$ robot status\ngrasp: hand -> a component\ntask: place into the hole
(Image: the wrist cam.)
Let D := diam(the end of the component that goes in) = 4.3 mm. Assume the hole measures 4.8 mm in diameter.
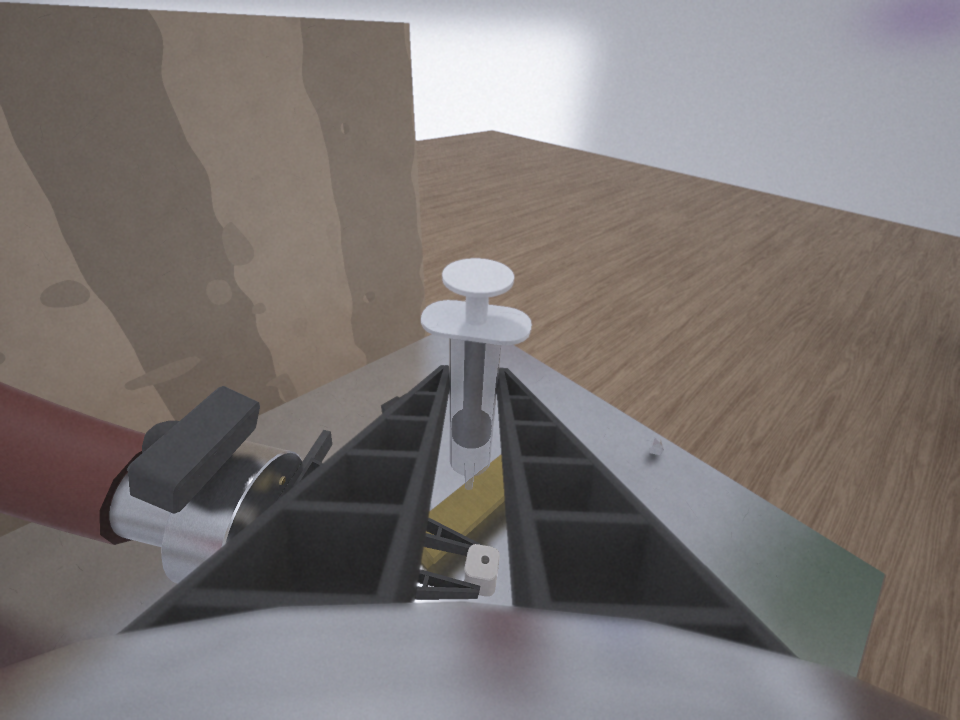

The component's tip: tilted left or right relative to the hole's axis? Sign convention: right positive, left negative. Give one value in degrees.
-1
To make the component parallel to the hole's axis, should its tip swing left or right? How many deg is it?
Right, 1°
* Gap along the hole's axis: 70 mm
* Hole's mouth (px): (485, 559)
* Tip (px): (468, 486)
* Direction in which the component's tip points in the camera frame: [-0.04, 0.77, 0.63]
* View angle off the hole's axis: 28°
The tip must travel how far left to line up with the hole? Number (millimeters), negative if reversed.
-10
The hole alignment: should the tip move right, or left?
Right
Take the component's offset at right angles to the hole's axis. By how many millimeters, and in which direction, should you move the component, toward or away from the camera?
5 mm away from the camera
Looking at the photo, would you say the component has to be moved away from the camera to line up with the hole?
Yes
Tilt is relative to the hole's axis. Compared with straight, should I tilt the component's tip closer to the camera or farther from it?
Closer to the camera.
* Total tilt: 3°
